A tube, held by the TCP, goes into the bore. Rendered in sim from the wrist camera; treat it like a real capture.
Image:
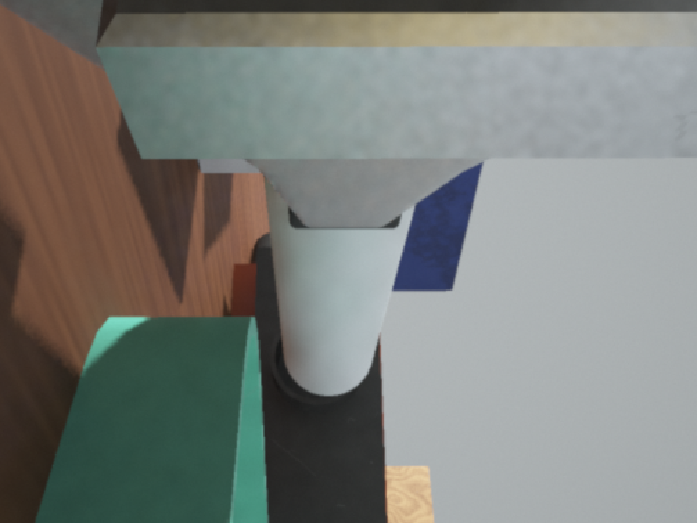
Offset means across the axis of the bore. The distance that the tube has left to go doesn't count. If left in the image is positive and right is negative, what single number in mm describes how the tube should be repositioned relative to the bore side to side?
+3 mm
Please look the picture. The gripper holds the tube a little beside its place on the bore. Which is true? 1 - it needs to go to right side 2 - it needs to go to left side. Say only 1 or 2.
2
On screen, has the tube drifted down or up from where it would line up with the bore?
Down
